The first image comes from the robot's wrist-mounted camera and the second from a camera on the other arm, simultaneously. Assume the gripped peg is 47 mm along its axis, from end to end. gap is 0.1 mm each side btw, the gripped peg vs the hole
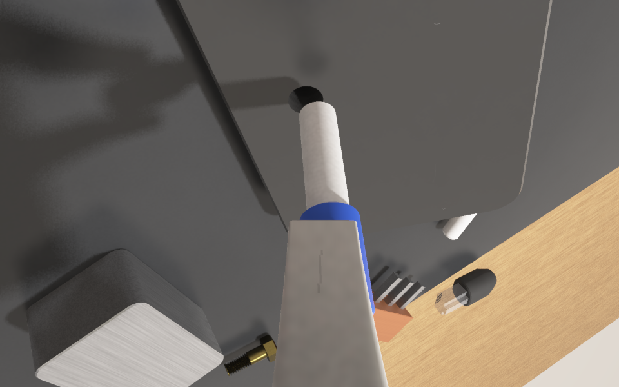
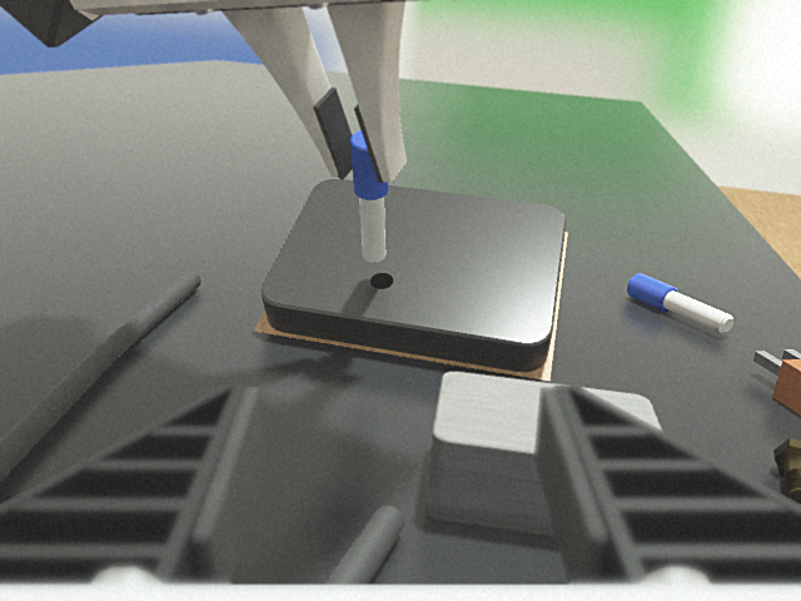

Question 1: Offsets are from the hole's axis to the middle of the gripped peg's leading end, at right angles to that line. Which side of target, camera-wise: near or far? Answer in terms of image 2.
Far.
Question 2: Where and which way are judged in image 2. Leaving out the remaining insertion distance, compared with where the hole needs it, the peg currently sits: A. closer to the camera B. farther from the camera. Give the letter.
B
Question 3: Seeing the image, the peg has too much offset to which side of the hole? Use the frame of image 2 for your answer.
The left
